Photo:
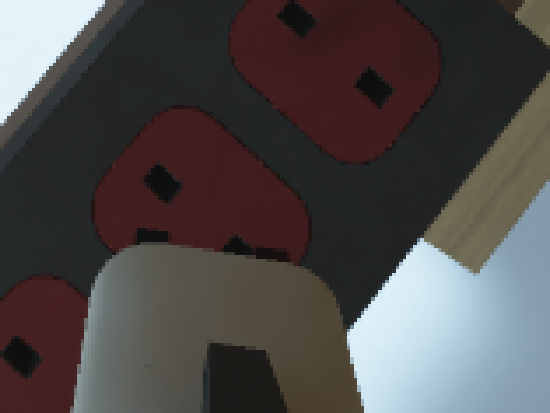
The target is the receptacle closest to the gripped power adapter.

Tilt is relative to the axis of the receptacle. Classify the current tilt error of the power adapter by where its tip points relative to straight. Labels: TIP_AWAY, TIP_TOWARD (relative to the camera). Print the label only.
TIP_TOWARD
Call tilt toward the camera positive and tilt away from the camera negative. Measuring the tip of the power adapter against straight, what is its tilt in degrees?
+7.6°
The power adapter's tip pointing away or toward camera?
toward
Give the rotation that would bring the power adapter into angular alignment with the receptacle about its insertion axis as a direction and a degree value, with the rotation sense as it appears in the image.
clockwise 31.7 deg
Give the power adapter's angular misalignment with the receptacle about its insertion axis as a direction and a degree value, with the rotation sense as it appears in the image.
anticlockwise 31.7 deg
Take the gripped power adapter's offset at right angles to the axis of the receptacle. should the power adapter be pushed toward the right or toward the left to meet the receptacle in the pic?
toward the left
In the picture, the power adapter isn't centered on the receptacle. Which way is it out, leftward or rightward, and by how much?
Rightward, 1 mm
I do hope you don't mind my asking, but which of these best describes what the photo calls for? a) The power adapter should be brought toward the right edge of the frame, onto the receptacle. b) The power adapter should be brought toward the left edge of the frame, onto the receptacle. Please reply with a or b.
b
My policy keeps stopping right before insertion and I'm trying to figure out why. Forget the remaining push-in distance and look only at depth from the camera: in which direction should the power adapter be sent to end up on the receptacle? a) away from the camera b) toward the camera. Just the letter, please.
a
